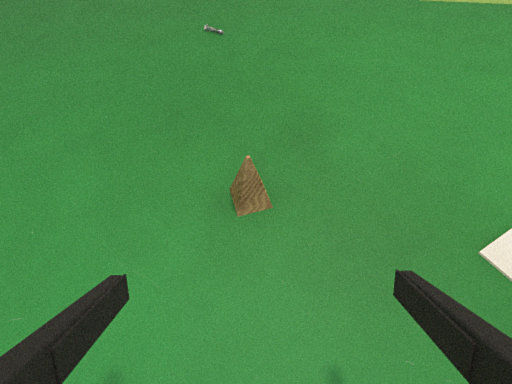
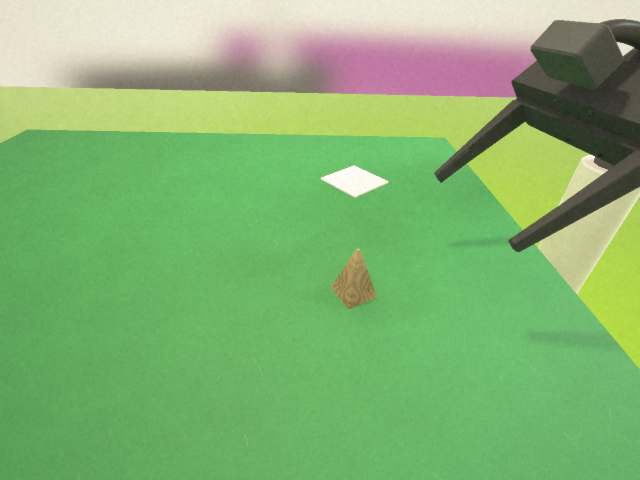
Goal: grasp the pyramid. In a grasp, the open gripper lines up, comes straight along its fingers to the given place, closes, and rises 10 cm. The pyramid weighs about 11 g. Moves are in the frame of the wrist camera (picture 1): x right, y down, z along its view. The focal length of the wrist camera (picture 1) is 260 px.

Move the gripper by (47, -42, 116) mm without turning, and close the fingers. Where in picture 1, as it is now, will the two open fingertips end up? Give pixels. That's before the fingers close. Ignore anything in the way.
(249, 188) and (377, 186)

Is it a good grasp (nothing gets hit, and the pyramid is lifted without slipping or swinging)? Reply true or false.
false
